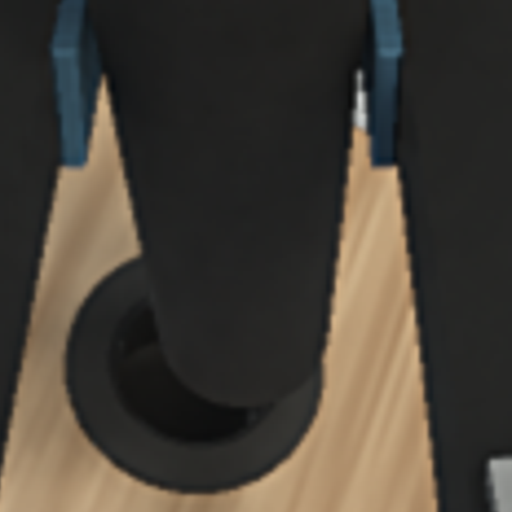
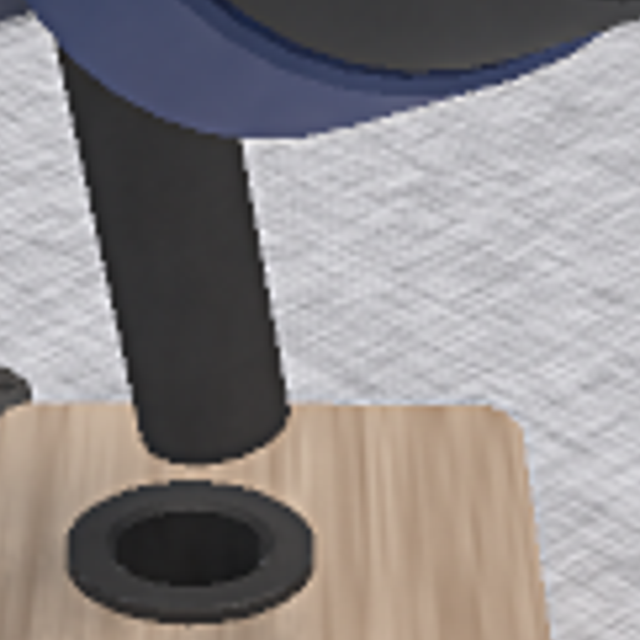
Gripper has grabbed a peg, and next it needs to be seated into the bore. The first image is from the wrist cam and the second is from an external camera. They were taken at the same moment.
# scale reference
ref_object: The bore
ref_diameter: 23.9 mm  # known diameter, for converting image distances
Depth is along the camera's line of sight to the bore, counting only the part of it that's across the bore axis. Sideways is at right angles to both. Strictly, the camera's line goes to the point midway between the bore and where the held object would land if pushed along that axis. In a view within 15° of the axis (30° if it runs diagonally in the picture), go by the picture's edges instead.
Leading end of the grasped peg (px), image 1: (244, 326)
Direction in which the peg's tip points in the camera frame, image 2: [0.19, 0.76, 0.62]
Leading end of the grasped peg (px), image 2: (214, 421)
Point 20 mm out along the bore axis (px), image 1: (216, 320)
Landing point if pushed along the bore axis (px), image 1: (220, 372)
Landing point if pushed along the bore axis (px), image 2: (214, 541)

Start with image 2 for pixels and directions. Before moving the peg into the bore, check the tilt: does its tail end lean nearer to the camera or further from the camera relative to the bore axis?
Nearer

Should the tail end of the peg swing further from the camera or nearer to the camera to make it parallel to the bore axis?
Further
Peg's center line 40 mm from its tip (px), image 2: (168, 190)
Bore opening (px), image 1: (196, 364)
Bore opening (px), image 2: (190, 542)

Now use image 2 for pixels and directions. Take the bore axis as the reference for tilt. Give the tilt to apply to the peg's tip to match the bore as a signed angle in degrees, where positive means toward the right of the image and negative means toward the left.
-9.9°
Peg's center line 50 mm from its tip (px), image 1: (237, 170)
